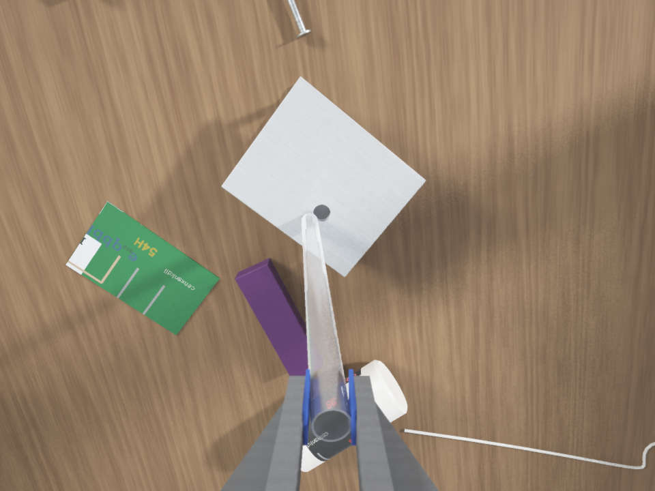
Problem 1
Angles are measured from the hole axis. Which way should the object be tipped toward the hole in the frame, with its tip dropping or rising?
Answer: dropping
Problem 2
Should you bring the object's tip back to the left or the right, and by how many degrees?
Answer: The right, 3°
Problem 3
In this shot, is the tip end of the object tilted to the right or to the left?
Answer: It's tilted to the left.
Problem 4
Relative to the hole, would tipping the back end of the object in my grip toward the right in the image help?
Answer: No
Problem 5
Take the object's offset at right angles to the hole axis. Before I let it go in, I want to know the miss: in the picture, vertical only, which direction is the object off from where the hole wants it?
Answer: Down
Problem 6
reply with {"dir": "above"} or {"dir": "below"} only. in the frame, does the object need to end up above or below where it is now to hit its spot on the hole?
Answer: {"dir": "above"}
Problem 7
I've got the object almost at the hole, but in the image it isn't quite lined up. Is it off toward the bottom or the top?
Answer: bottom
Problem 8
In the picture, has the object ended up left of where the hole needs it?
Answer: Yes
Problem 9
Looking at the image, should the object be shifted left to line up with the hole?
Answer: No
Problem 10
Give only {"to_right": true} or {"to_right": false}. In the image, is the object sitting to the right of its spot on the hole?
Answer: {"to_right": false}
